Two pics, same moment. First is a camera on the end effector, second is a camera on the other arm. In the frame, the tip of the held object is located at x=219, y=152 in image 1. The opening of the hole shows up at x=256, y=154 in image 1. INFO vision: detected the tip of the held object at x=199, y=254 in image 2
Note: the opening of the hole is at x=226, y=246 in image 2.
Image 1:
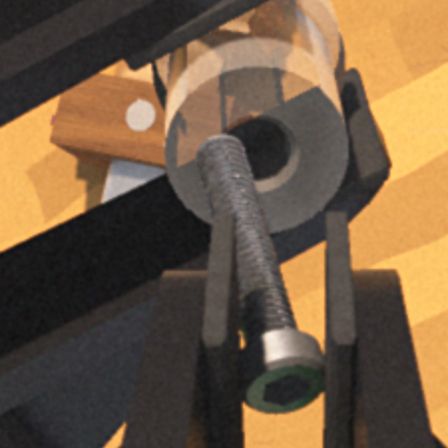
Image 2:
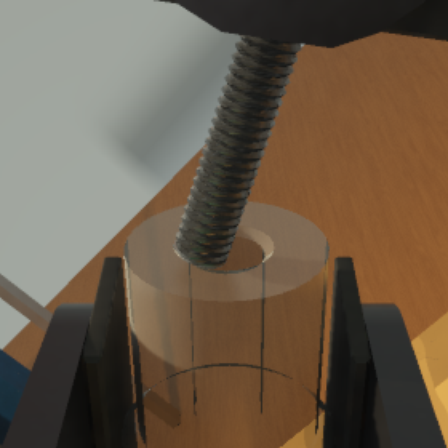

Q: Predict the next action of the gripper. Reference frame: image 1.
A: Tilt the held object's back end 9° left and 16° to the near side, pivoting on its tip. Shift the held object 2.9 mm right and 0.7 mm to the far side. Then guide it straight in.

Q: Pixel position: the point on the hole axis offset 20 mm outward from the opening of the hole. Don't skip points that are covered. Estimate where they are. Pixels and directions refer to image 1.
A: x=269, y=290

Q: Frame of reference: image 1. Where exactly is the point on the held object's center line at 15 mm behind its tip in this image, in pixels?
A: x=258, y=291

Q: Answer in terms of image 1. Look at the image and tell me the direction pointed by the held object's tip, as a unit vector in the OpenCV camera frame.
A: [-0.20, -0.78, 0.59]

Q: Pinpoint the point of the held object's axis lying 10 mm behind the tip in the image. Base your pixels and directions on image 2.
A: x=243, y=121

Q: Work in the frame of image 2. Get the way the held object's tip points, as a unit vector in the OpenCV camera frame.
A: [-0.30, 0.78, 0.55]

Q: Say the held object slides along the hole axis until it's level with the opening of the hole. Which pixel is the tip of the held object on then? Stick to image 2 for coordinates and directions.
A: x=199, y=263

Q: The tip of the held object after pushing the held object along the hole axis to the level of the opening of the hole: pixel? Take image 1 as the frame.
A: x=219, y=148

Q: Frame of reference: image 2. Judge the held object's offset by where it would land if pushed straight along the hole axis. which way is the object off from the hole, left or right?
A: left

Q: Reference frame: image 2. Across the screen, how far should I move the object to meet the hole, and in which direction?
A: 1.9 mm to the right
